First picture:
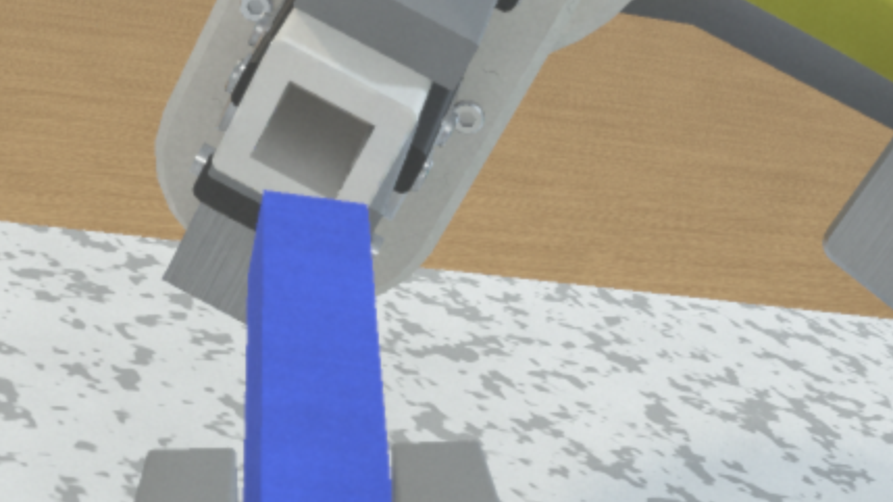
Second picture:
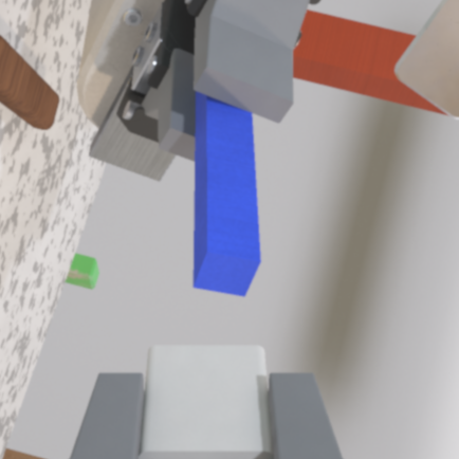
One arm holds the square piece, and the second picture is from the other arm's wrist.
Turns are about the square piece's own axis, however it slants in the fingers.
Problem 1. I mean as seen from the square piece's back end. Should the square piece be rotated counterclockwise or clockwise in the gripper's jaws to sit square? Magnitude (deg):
11° counterclockwise
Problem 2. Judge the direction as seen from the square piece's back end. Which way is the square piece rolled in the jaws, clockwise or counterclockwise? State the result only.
clockwise
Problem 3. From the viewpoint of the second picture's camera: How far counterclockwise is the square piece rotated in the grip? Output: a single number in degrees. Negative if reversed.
11
